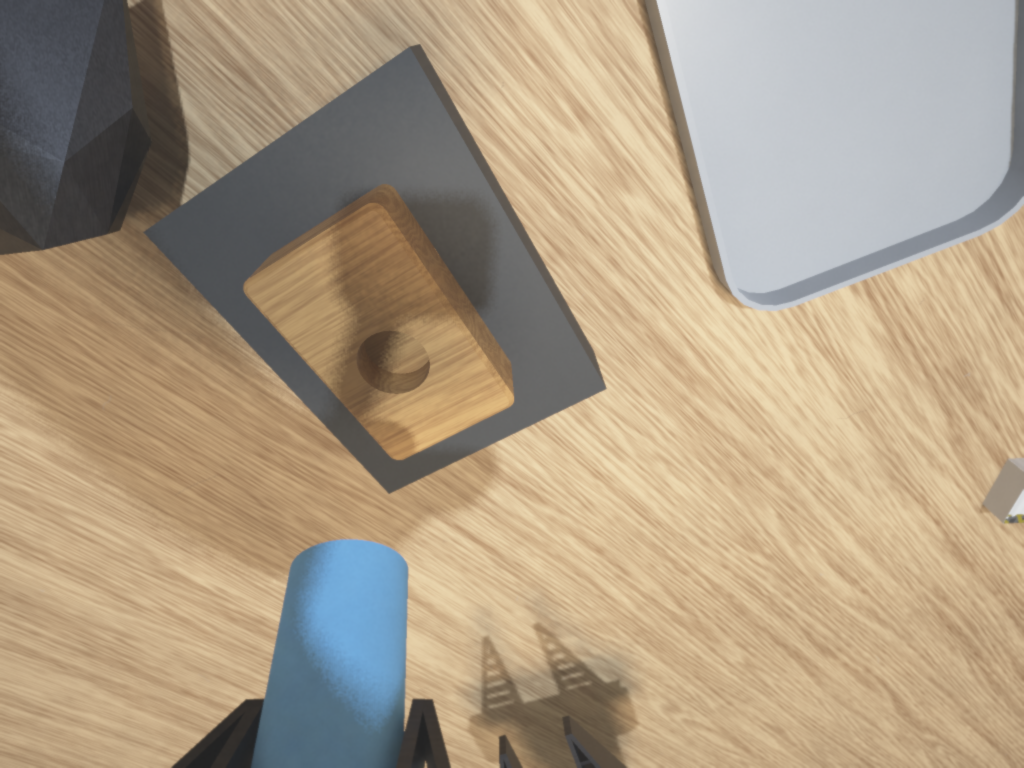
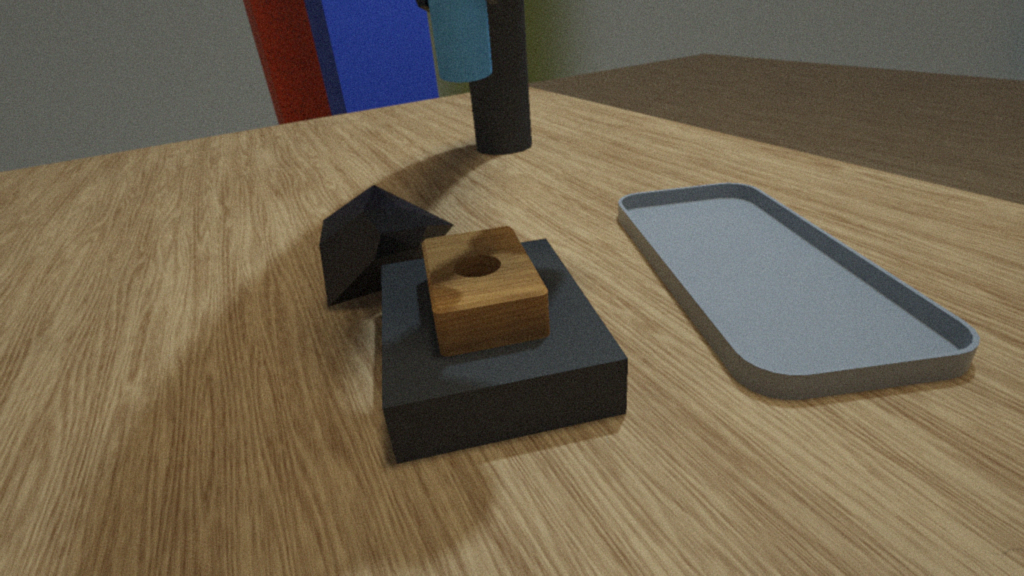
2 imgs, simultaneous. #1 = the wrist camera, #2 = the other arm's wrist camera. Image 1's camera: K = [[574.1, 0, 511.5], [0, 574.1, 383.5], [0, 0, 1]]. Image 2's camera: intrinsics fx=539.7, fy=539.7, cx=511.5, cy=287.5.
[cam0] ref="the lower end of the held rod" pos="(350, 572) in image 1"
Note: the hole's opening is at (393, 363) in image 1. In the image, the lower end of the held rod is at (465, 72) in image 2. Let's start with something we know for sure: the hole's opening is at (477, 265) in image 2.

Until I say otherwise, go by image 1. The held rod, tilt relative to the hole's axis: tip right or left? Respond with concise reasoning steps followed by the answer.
Tip at (350, 572)
30 mm back along its center line: (331, 744)
If it were straight, that would be at (311, 731)
The difference has a component of 24.0 px right
At about 6.6 px/mm, that's 24.0 / 6.6 = 3.6 mm
Its tail end leans asin(3.6 / 30) = 7° that way, so its tip points left
Final answer: left
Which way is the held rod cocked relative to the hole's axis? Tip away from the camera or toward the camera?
toward
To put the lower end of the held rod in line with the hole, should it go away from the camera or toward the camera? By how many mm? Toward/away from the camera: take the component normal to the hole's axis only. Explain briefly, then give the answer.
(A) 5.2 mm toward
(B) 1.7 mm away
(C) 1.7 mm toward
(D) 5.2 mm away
Image 1: tip at (350, 572), hole at (393, 363)
Image 2: tip at (465, 72), hole at (477, 265)
Let g be the gap along the axis, d the offset away from image 1's camera, and s the offset to the right in image 1
s ≈ 2.7 mm
In image 1 it looks 41.8 mm out along the axis: 0.51 g + 0.86 d - 0.01 s = 41.8
In image 2 it looks 81.7 mm out along the axis: 0.89 g - 0.33 d - 0.3 s = 81.7
Solving: g = 90.8 mm, d = -5.2 mm
Final answer: D
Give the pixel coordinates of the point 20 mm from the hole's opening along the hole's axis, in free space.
(384, 396)
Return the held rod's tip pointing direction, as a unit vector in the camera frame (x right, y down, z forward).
[-0.11, -0.66, 0.74]
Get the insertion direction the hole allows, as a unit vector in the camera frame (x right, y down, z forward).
[-0.04, -0.53, 0.85]
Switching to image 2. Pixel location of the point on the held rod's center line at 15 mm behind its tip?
(461, 35)
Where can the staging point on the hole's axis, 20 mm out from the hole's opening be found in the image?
(472, 229)
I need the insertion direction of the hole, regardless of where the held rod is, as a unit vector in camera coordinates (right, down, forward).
[0.08, 0.87, 0.49]
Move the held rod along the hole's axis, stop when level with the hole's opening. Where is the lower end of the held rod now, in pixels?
(487, 262)
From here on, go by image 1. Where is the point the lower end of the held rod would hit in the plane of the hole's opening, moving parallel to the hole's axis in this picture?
(404, 351)
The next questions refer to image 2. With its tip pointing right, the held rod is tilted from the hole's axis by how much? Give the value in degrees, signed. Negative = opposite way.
0
